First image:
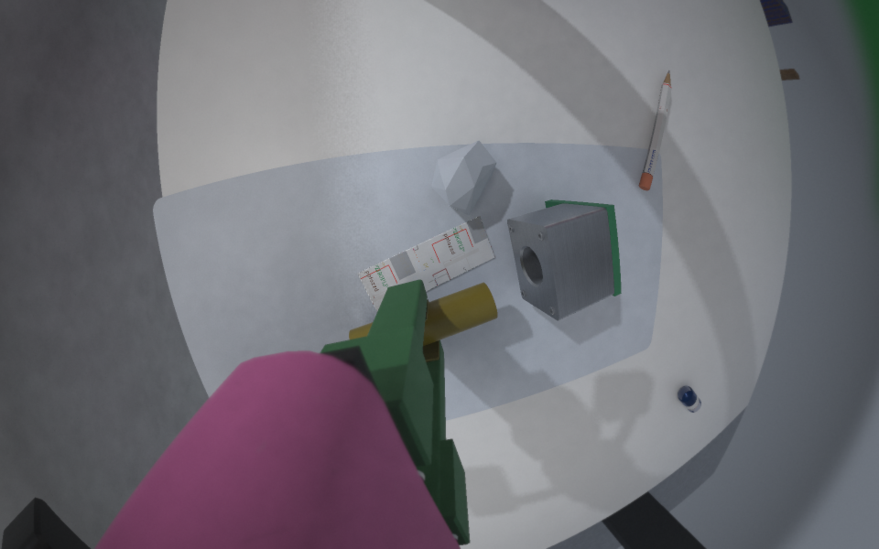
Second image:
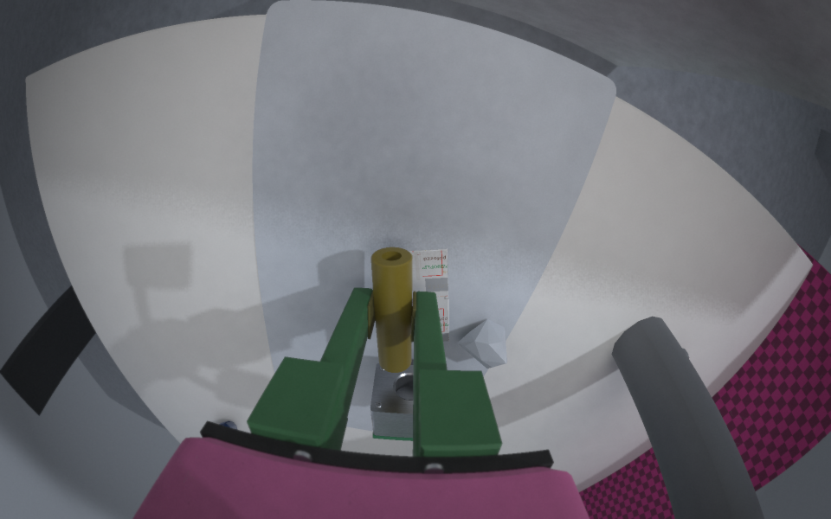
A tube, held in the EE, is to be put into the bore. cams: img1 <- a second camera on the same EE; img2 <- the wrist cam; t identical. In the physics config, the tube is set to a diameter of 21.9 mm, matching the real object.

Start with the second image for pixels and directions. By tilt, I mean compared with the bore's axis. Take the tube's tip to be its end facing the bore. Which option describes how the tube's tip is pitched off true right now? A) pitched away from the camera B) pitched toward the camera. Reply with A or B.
B
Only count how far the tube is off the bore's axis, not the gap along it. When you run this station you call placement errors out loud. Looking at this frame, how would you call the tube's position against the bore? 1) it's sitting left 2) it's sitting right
1
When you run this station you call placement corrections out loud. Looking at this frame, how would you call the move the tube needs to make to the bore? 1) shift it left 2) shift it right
2
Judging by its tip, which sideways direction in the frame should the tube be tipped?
Left
